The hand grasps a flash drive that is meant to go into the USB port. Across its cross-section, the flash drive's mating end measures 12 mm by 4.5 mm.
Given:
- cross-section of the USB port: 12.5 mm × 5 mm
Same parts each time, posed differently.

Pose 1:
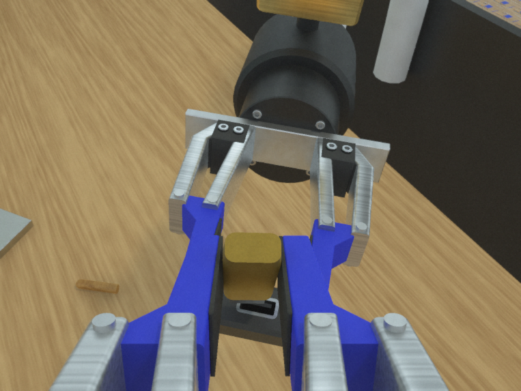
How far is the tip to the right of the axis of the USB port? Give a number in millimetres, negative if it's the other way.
-3.9
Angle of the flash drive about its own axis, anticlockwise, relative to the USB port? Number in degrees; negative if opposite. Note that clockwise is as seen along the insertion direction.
11
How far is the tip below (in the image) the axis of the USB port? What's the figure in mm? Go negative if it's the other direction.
-1.0
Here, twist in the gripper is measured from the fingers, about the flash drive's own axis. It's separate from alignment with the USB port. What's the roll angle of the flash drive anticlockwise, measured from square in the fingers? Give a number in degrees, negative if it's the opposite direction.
0
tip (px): (247, 297)
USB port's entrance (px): (257, 305)
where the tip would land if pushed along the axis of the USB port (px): (246, 302)

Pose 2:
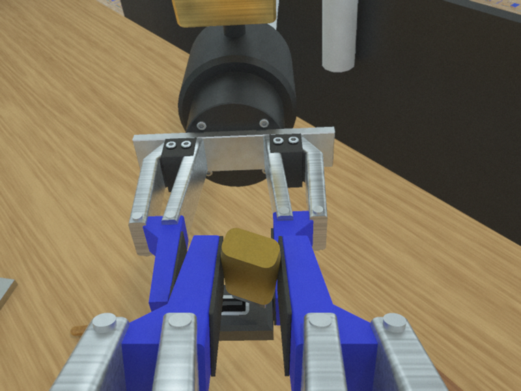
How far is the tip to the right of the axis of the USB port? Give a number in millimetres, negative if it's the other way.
8.2
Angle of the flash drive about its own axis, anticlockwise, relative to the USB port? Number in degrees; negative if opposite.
-19
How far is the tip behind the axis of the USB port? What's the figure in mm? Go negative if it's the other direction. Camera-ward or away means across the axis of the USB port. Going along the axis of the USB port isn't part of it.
-3.0
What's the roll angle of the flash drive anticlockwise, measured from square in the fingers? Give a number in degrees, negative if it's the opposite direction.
-19
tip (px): (250, 296)
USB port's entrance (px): (228, 305)
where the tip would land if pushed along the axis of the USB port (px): (252, 305)

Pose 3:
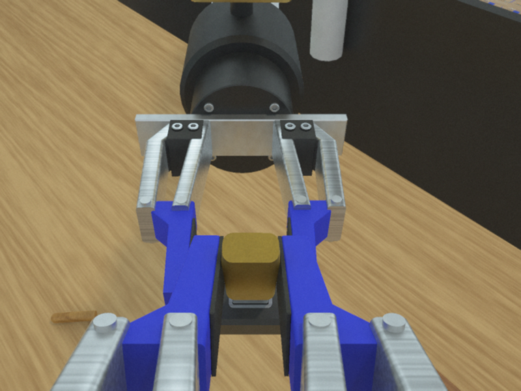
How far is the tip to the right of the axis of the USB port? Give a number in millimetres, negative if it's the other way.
0.0
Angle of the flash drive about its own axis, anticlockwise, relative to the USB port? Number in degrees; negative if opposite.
0
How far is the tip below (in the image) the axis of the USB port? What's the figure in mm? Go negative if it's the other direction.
0.0
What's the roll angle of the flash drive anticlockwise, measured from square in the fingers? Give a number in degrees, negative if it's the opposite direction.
0
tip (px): (250, 296)
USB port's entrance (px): (250, 297)
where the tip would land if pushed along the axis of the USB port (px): (250, 297)

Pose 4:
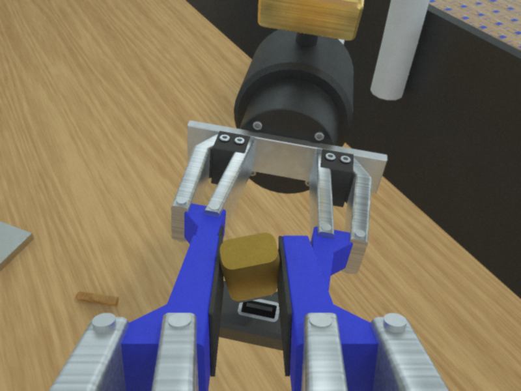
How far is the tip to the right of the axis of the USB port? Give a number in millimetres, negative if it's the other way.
-2.4
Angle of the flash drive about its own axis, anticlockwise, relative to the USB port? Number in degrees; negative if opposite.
23
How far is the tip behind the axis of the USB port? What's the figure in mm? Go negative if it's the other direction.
1.8
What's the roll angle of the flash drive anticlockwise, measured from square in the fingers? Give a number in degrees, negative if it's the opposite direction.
11
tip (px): (253, 293)
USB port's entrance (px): (259, 308)
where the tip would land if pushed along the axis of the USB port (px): (252, 303)

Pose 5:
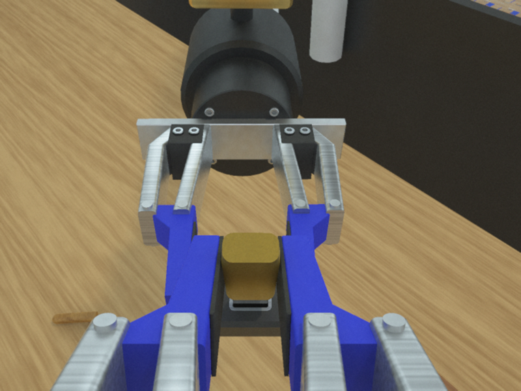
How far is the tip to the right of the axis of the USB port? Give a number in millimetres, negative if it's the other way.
0.0
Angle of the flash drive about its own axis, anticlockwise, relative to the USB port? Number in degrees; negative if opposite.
0
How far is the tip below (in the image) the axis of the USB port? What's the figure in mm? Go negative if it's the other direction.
0.0
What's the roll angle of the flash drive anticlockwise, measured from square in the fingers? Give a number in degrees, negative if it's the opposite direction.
0
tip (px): (250, 296)
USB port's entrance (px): (250, 300)
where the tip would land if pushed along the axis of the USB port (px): (250, 300)

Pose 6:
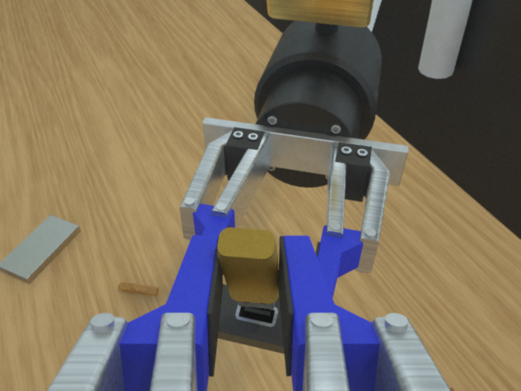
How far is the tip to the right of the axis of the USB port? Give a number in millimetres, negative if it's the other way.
1.1
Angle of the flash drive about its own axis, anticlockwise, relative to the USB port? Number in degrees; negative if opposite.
8
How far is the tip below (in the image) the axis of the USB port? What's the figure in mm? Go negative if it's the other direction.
-1.5
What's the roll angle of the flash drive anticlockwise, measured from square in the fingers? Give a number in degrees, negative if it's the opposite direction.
-6
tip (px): (256, 301)
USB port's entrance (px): (256, 313)
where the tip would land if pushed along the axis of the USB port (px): (259, 309)

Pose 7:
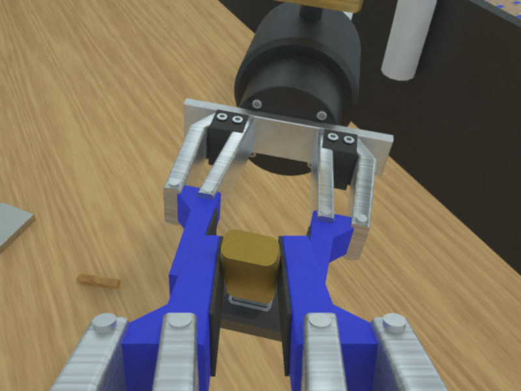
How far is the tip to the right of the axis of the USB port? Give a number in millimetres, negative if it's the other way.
0.2
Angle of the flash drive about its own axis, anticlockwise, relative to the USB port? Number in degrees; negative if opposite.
0
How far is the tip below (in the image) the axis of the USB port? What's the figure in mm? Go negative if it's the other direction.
0.1
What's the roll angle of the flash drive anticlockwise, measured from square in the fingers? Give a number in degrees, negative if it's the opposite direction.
-13
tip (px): (251, 297)
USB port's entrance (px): (251, 297)
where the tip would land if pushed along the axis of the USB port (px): (251, 297)

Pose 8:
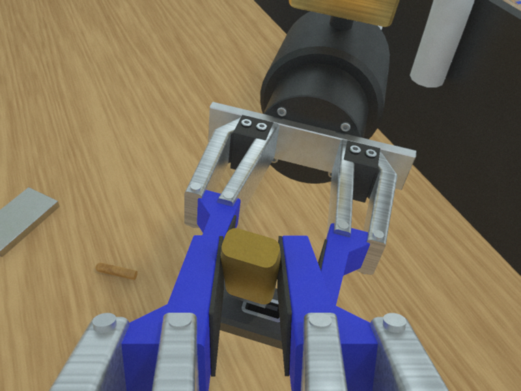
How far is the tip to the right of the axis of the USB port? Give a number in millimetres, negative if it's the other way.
-4.6
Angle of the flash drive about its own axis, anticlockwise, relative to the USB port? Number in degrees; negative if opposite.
-1
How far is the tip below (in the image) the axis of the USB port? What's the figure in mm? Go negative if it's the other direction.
-2.4
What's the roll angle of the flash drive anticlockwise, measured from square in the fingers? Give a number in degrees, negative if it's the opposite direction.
-17
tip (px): (250, 296)
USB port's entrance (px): (263, 307)
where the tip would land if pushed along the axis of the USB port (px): (250, 300)
